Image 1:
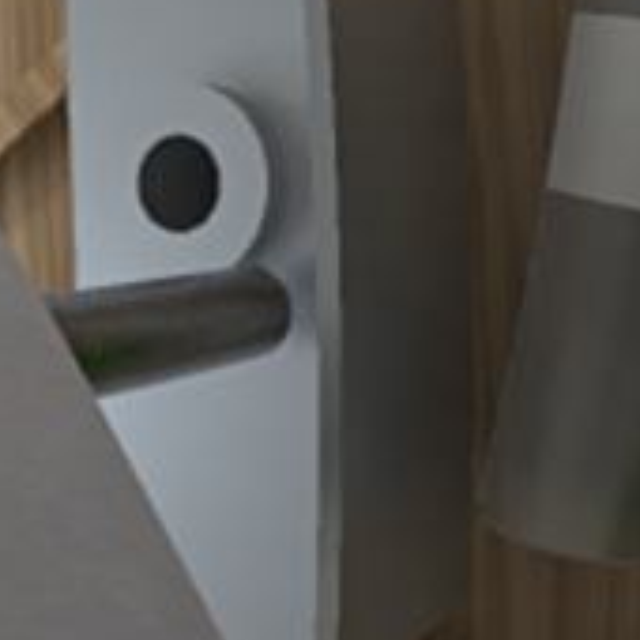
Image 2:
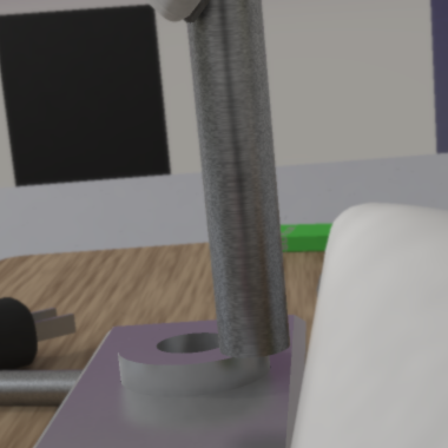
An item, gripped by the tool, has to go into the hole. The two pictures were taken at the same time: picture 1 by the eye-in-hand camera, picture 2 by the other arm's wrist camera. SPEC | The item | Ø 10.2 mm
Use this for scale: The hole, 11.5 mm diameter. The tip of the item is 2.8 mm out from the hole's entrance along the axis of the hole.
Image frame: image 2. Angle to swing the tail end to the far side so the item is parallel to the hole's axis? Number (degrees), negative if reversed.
0.9
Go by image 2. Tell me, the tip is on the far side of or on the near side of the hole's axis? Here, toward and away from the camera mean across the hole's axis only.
Near side
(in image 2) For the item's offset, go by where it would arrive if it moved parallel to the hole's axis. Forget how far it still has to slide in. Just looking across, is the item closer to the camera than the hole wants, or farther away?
closer
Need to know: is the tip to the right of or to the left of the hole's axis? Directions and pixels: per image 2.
Right
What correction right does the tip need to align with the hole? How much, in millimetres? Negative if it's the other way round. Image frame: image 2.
-9.2
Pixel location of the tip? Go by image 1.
(250, 311)
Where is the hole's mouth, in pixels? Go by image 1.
(178, 183)
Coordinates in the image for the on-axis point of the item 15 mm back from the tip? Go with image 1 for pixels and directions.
(178, 326)
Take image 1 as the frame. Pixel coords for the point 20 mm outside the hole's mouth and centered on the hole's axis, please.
(76, 184)
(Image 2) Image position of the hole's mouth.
(193, 342)
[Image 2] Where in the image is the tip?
(255, 346)
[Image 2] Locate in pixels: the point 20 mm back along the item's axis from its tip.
(242, 209)
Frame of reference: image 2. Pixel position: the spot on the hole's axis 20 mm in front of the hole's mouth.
(180, 216)
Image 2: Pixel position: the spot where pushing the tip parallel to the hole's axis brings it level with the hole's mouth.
(256, 365)
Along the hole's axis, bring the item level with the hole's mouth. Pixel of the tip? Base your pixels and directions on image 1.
(262, 309)
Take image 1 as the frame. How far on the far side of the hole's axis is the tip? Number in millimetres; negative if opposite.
-9.9
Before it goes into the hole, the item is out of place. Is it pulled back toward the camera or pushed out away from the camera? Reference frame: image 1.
Pulled back
